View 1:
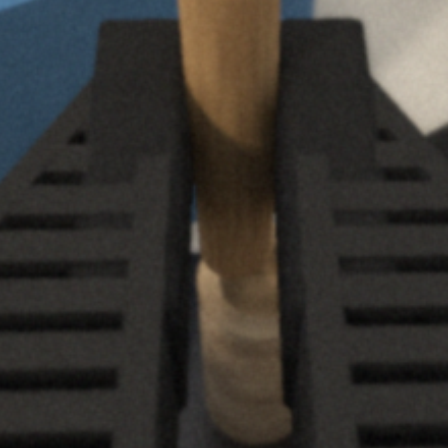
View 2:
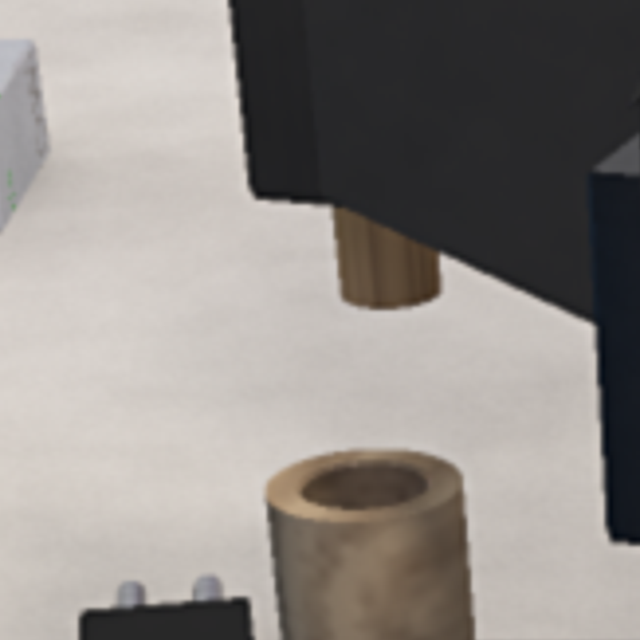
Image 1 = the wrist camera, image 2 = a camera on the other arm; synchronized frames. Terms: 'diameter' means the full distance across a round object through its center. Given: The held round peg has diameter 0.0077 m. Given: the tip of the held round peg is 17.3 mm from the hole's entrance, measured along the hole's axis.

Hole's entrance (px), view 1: [261, 278]
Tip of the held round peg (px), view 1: [236, 245]
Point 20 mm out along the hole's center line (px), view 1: [265, 187]
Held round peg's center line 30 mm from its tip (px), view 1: [230, 56]
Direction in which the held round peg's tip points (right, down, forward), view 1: [-0.01, 0.66, 0.75]
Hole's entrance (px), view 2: [364, 484]
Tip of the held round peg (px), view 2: [391, 292]
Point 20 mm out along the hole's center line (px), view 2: [341, 239]
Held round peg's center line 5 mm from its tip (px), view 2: [385, 228]
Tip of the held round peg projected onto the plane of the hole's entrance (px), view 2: [410, 505]
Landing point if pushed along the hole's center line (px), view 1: [236, 319]
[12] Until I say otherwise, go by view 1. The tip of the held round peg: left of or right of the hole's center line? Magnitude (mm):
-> Left, 3.0 mm
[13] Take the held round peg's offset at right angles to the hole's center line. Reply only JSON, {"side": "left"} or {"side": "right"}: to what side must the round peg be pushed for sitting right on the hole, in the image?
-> {"side": "right"}
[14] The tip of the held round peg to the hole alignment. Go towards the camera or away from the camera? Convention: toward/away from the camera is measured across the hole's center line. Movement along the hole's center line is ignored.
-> Away
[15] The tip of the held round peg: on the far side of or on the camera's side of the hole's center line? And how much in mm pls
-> Camera's side, 5.5 mm
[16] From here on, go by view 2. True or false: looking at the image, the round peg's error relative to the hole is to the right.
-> True
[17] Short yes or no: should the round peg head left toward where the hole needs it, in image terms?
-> Yes
